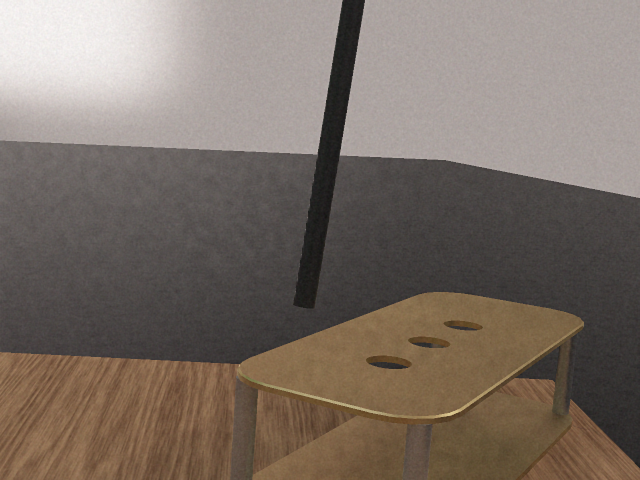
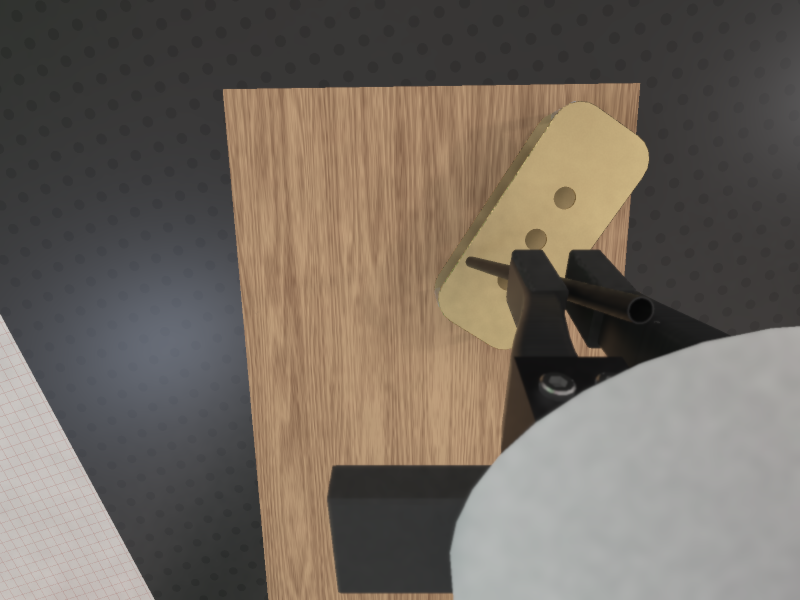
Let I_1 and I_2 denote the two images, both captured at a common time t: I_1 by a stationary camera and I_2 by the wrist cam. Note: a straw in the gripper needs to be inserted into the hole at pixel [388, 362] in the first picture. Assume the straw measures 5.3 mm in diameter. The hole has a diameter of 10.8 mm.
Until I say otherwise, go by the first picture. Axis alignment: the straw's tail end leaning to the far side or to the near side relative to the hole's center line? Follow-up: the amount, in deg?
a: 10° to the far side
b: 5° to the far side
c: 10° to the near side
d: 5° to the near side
b
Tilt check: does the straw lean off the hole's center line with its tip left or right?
Left
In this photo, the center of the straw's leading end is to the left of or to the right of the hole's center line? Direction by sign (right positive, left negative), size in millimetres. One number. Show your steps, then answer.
Tip at [303, 306], hole at [388, 362]
Gap along the axis ≈ 9.7 mm
Pushed straight in, it lands at [301, 345]
Its miss has a component of 88.7 px left
Scale that way ≈ 4.22 px/mm
Offset = 88.7 / 4.22 = 21.0 mm
Answer: -21.0
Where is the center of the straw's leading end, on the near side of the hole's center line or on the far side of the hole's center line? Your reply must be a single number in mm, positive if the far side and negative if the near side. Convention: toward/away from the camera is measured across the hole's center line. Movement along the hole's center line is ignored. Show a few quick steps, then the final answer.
The first picture: tip at [303, 306], hole at [388, 362]
The second picture: tip at [471, 261], hole at [508, 279]
Let g be the gap along the axis, d the offset away from the first picture's camera, and s the offset to the right in the first picture
s ≈ -21.0 mm
In the first picture it looks 11.4 mm out along the axis: 0.96 g + 0.28 d + 0.01 s = 11.4
In the second picture it looks 4.8 mm across the axis (down is positive): -0.83 d - 0.56 s = 4.8
Solving: g = 9.6 mm, d = 8.4 mm
Answer: 8.4
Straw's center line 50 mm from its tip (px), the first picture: [337, 99]
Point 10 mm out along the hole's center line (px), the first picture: [392, 320]
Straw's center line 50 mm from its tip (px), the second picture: [502, 270]
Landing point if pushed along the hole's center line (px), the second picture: [468, 259]
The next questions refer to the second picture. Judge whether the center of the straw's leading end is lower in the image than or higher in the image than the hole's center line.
Higher
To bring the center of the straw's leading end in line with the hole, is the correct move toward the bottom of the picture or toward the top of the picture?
Down
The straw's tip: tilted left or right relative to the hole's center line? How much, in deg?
Left, 5°
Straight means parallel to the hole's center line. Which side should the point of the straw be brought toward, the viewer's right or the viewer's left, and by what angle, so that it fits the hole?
The viewer's right, 5°
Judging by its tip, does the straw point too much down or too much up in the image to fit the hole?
down
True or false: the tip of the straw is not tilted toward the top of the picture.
True
